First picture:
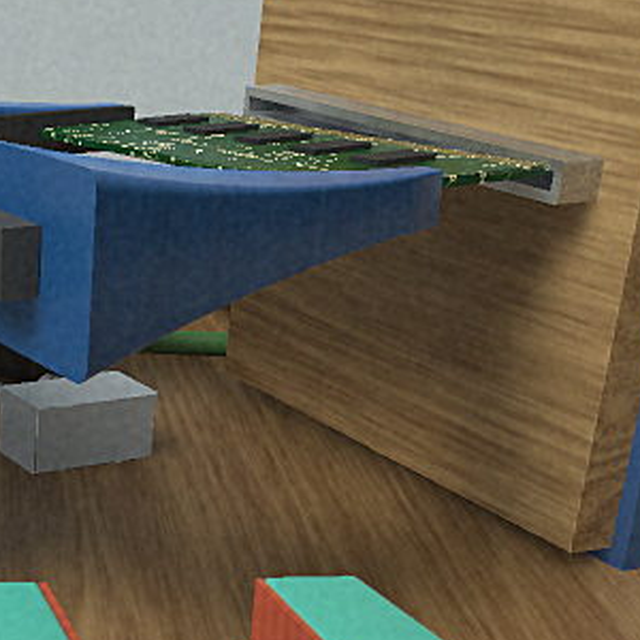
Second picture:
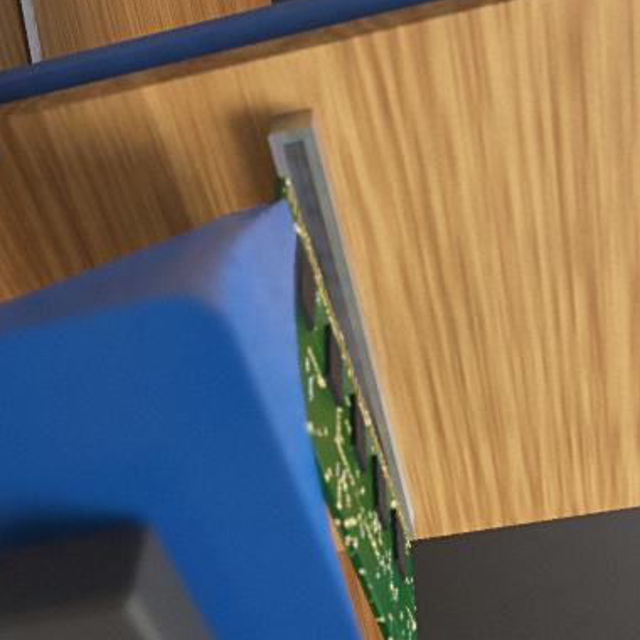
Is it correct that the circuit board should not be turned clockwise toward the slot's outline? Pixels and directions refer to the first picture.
No
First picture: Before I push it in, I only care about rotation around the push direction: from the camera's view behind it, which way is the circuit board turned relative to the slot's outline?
Counterclockwise
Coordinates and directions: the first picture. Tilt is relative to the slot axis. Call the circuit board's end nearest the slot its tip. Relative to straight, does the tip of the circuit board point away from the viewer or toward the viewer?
away
